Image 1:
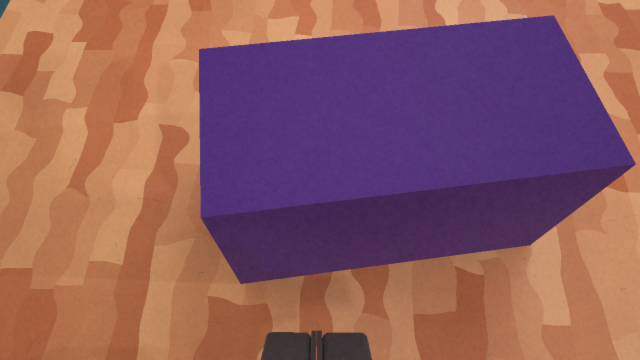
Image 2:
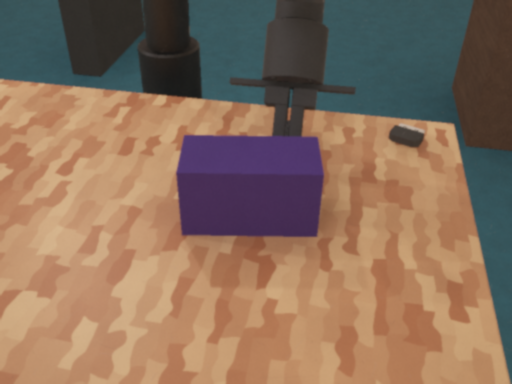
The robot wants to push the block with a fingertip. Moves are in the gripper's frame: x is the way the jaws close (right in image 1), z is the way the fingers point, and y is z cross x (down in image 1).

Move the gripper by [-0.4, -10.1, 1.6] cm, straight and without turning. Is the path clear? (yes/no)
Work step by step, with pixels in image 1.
Path of the gripper's tip: [316, 359] to [305, 8]
Height above the table: 3.9 cm to 8.6 cm
After 3.1 cm, a finger hits the block at [266, 221].
Answer: no

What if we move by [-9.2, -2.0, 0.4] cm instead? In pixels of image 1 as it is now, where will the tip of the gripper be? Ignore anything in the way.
[0, 287]

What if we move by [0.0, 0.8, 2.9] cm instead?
[316, 334]

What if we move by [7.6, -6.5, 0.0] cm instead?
[604, 136]

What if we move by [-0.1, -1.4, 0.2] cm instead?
[313, 312]

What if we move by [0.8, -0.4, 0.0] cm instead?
[344, 346]
